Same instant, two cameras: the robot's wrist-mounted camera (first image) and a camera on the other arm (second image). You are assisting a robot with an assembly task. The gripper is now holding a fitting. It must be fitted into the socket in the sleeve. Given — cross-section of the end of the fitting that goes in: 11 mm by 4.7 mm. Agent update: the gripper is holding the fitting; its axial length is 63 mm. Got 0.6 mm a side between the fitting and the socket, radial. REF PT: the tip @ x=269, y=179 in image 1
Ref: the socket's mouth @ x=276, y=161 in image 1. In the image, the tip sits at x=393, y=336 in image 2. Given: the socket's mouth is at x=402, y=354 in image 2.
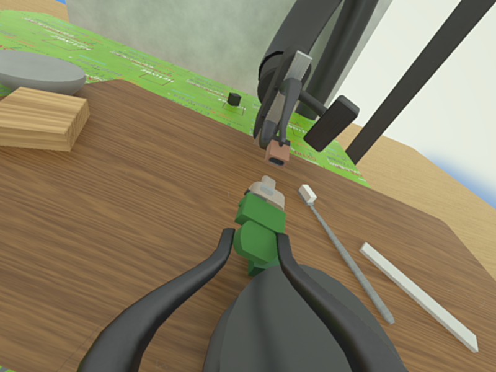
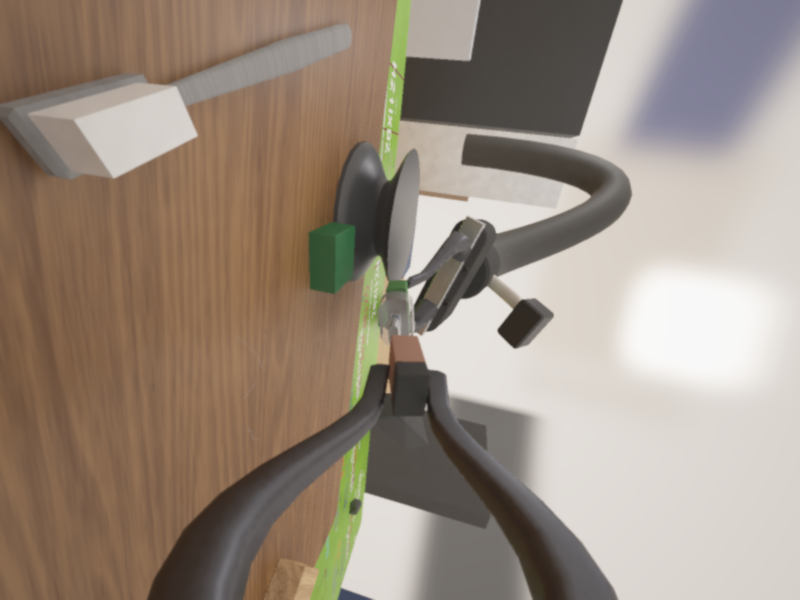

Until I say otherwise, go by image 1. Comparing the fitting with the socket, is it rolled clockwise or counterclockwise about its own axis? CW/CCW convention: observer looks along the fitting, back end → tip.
clockwise

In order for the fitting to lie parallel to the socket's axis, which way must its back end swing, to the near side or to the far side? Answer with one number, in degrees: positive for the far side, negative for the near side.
11.4

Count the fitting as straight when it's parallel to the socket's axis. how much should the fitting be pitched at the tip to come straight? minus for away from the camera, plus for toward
+11.4°

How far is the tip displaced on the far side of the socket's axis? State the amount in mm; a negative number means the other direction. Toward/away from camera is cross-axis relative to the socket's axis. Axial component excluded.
0.6

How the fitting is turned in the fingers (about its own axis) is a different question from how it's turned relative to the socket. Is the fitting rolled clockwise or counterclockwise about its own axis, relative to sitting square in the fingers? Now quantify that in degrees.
28.0° clockwise

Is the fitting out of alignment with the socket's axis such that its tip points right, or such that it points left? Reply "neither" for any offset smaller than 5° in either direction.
neither

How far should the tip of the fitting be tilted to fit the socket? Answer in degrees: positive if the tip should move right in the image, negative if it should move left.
-1.7°

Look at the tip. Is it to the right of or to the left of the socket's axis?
left

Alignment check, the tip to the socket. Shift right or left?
right
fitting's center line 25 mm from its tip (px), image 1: x=263, y=204
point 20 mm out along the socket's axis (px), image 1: x=273, y=181
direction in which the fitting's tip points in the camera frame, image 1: [0.21, -0.68, 0.70]
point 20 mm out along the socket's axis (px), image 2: x=397, y=328
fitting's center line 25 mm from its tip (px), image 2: x=397, y=316
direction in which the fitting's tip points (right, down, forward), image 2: [-0.06, 0.31, -0.95]
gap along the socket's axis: 18.4 mm
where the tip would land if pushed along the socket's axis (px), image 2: x=397, y=360
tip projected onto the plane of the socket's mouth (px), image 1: x=271, y=161
